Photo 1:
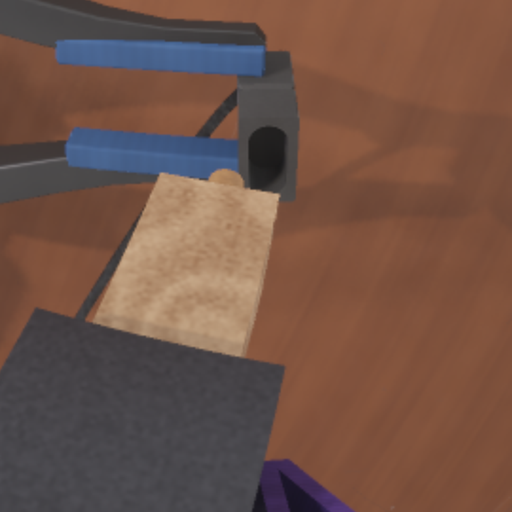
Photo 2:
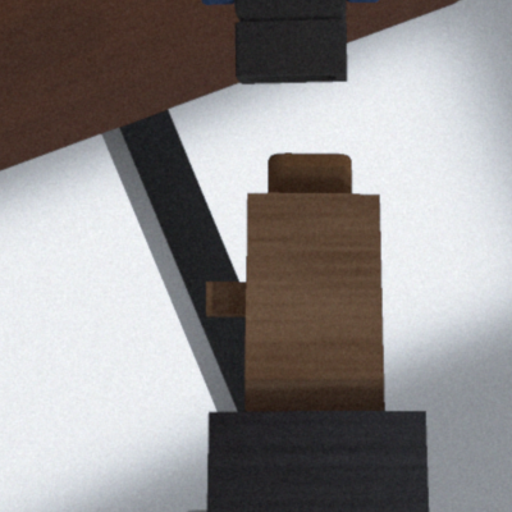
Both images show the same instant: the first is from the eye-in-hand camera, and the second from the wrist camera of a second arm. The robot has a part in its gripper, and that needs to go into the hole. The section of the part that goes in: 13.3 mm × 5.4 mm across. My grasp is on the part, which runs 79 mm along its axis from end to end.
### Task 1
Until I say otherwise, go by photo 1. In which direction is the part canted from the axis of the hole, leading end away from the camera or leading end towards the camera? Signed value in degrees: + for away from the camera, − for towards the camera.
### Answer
-0.2
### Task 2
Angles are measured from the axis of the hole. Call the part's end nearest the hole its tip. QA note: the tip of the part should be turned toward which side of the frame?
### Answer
Left
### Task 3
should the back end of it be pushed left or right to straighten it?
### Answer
right
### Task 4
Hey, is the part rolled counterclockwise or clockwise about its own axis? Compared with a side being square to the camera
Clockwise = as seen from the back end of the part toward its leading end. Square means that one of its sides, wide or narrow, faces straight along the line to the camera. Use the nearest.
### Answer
Counterclockwise
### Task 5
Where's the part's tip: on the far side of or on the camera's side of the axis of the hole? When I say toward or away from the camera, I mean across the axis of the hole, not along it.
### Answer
Camera's side
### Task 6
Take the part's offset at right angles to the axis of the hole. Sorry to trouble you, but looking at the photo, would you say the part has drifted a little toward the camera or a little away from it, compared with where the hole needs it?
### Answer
toward
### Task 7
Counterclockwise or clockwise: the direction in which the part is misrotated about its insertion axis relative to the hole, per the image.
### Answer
clockwise
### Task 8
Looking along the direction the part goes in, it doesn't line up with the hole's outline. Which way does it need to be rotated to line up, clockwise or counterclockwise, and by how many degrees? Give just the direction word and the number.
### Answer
counterclockwise 5.6
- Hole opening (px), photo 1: x=267, y=161
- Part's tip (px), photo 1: x=224, y=201
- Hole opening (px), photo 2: x=292, y=78
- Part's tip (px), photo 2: x=309, y=156
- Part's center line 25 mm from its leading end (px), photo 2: x=310, y=316
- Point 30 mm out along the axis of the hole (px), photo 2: x=296, y=261
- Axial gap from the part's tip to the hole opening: 13.4 mm
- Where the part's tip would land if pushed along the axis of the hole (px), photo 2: x=308, y=71
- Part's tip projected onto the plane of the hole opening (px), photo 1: x=226, y=149
